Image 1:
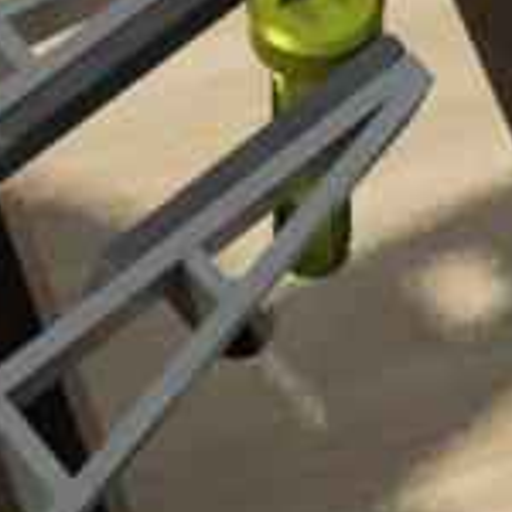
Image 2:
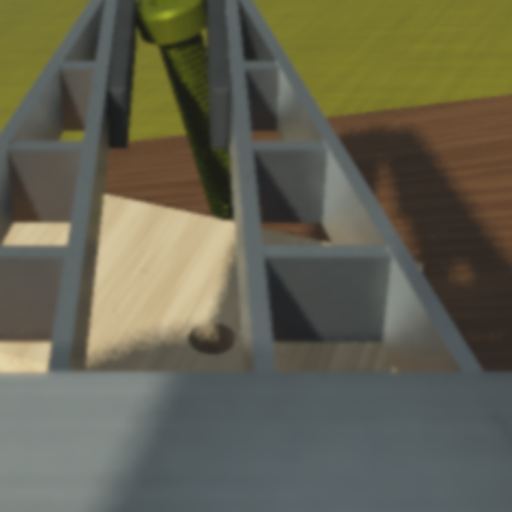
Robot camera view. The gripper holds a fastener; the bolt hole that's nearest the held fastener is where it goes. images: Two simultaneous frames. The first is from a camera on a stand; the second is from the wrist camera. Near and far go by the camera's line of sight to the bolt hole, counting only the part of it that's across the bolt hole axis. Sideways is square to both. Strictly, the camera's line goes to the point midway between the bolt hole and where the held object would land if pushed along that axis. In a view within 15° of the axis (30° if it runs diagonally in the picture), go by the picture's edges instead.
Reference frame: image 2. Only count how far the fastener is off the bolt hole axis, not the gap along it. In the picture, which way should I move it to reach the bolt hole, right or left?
left
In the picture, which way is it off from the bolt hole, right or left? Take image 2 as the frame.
right
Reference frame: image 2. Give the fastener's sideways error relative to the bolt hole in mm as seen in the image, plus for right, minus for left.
+2.5 mm
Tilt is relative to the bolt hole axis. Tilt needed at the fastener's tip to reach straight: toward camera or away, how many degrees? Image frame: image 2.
Toward, 1.7°
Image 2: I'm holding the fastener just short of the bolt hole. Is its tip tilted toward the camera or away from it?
Away from the camera.
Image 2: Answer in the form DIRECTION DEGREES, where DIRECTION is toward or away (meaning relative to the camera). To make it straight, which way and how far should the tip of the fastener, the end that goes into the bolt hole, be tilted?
toward 1.7
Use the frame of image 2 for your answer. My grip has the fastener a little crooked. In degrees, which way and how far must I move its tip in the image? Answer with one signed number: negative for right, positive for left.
15.3°
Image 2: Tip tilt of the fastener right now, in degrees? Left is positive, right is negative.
-15.3°
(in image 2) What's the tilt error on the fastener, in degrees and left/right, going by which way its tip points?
15.3° right
